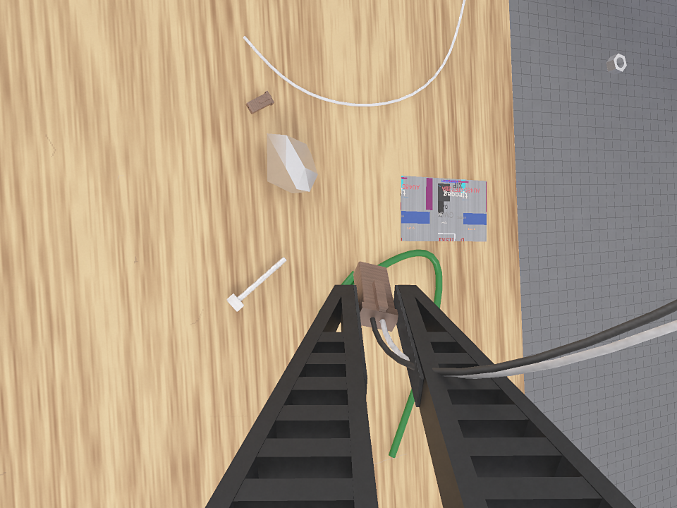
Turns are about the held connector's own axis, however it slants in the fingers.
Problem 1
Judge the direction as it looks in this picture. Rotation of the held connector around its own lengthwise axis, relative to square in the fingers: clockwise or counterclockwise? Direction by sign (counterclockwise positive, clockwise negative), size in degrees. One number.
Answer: -17

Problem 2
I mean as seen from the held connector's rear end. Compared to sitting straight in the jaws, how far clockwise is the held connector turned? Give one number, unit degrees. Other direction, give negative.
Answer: 17

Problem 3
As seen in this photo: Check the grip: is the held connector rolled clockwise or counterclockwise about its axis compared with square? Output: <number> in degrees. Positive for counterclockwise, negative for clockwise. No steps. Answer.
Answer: -17
